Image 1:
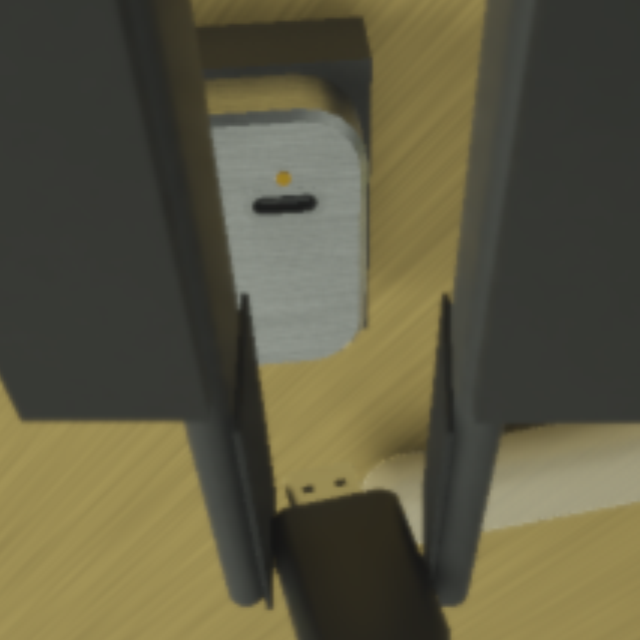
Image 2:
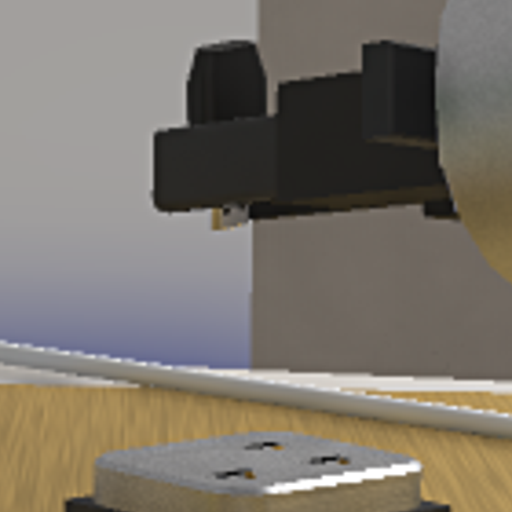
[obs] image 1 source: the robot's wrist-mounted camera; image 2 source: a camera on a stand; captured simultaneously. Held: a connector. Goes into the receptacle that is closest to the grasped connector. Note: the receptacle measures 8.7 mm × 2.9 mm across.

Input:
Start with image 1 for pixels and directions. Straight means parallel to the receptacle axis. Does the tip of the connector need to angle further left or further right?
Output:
Further right

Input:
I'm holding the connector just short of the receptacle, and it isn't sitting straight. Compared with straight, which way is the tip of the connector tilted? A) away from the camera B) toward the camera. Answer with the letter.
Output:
A

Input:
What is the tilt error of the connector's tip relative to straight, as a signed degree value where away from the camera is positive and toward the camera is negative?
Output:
+5°

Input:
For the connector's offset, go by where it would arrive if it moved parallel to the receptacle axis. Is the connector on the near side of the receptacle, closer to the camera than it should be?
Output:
No

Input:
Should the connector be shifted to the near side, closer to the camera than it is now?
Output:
Yes

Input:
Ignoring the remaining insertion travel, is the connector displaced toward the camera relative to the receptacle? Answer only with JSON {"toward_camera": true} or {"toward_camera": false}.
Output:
{"toward_camera": false}
